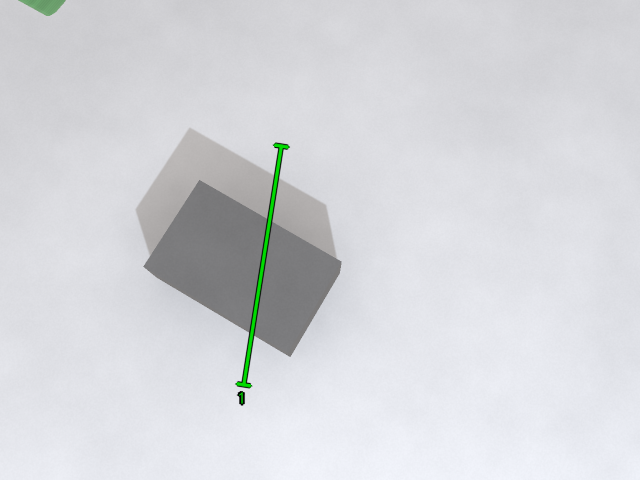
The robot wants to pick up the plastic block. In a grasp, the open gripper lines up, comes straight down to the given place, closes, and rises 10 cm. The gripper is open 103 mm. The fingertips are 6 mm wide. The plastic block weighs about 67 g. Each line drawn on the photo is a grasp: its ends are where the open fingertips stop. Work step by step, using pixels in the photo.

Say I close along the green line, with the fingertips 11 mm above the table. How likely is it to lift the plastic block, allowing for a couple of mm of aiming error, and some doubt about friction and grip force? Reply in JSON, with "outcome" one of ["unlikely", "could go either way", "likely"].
Open fingertips: (243, 384) and (281, 146)
Way in: clear.
The fingers overlap it by 16 mm from their tips.
Width at the pads: 45 mm
Once gripped, the pads press on it about 20° from head-on.
Weight: about 67 g
Center of mass: (245, 270), 7 mm horizontally from the middle of where it's gripped
The pads can hold that.
Answer: {"outcome": "likely"}
